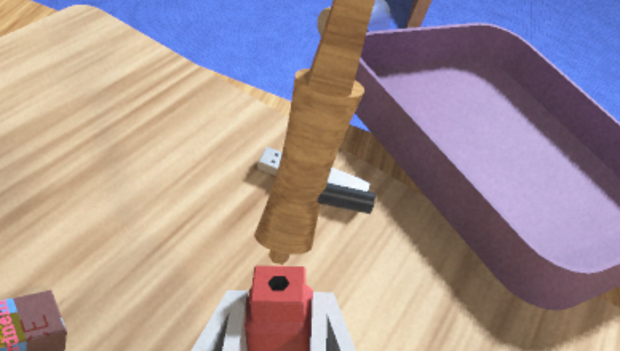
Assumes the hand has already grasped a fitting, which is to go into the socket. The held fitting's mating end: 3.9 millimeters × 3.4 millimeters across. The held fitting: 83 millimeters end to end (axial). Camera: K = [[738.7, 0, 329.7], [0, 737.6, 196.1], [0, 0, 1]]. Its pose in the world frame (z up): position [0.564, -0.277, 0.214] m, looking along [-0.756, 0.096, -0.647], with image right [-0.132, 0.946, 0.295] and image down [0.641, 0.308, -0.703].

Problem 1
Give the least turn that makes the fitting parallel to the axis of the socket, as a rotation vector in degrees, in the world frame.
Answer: [13, 3, 0]

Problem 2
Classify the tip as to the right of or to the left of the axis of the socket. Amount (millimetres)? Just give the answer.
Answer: 0.2 mm right

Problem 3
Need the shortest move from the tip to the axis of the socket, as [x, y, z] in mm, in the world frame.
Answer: [0.1, -0.1, 0.0]

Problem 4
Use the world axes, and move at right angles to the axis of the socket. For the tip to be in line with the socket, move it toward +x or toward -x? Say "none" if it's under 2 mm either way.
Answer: none

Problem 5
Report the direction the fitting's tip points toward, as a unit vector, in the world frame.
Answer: [0.02, 0.06, -1.00]

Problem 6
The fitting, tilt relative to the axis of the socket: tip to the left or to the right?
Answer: left

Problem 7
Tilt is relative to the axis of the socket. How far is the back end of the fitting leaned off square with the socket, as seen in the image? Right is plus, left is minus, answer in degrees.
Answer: 13°

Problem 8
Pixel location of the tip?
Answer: [278, 257]

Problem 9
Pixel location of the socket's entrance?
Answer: [278, 283]

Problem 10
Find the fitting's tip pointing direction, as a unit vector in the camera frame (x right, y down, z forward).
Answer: [-0.24, 0.73, 0.64]

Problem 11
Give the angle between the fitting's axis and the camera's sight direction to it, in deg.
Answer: 45

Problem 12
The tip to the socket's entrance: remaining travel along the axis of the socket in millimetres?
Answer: 7.3 mm

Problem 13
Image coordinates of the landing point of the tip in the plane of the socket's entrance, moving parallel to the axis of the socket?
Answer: [279, 283]

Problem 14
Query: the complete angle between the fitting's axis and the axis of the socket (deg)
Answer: 13
